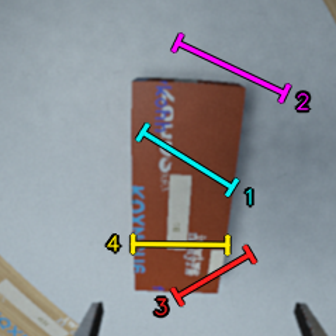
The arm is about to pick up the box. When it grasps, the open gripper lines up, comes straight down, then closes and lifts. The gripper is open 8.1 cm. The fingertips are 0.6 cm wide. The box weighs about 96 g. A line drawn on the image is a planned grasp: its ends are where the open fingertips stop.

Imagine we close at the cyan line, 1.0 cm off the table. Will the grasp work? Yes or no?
No
